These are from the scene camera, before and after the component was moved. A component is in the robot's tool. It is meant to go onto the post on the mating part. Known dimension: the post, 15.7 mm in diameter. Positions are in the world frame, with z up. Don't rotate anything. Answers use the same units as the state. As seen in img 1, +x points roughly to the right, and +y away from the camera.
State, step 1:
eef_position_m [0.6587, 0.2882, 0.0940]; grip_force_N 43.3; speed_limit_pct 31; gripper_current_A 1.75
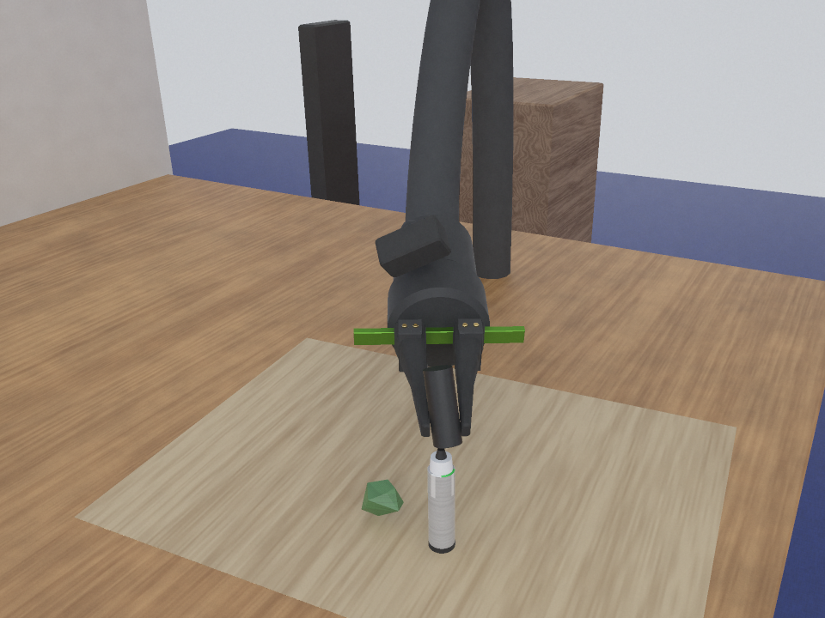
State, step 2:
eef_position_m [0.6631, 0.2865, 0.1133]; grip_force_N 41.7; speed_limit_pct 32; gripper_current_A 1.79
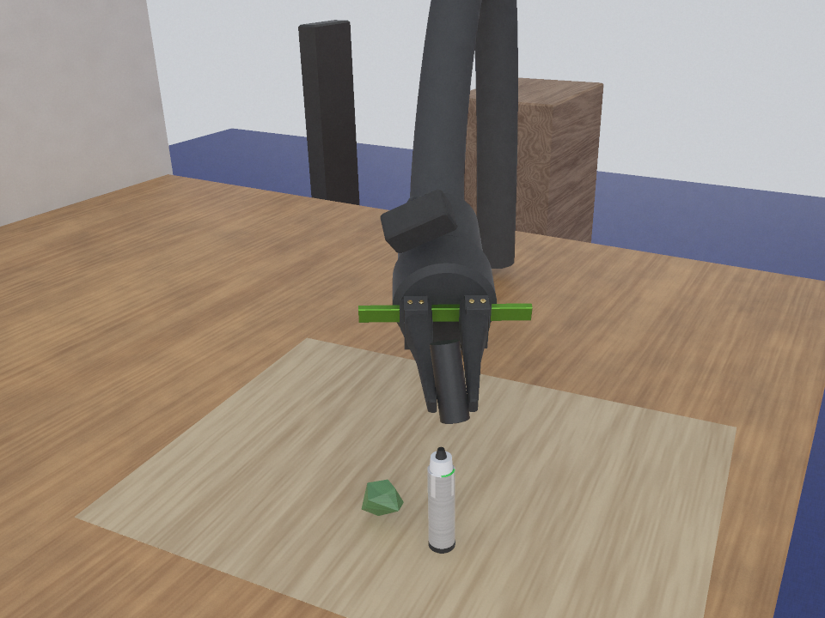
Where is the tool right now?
[0.6631, 0.2865, 0.1133]

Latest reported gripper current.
1.79 A

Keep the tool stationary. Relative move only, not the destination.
[0.0000, 0.0000, 0.0000]
